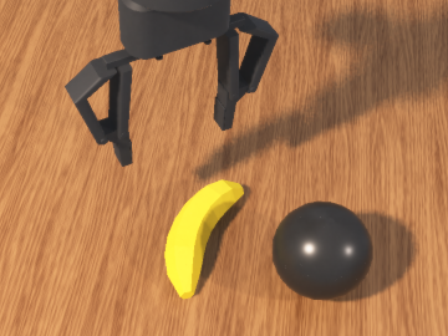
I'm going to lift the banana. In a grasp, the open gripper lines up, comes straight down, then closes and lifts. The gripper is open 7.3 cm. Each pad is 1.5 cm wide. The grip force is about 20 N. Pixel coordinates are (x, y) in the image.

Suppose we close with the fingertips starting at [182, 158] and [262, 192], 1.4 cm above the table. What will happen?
It slips out of the fingers as they lift.
